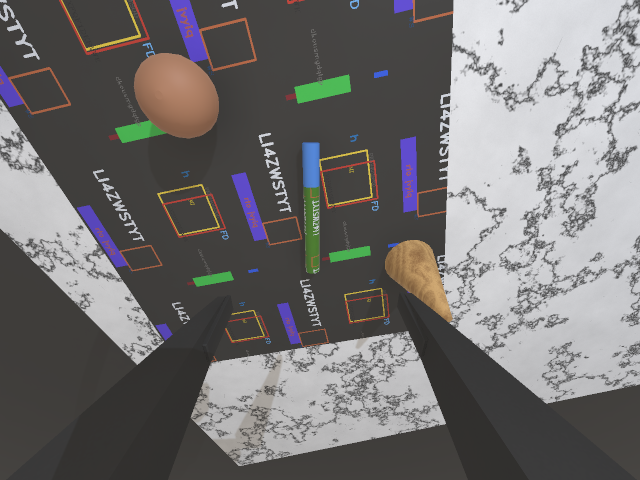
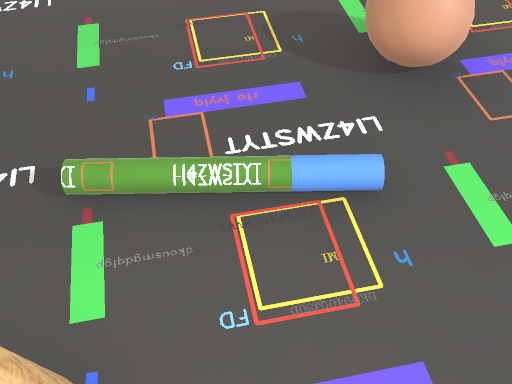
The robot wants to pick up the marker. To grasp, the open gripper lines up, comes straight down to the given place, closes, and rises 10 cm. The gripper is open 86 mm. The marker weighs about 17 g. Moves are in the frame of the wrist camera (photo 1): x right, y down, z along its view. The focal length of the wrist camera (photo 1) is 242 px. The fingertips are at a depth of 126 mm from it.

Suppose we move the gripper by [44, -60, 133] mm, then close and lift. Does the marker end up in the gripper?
No

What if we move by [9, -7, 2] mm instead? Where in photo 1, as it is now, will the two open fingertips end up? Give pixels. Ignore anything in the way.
[250, 288] and [413, 285]

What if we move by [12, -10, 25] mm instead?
[266, 276] and [404, 274]
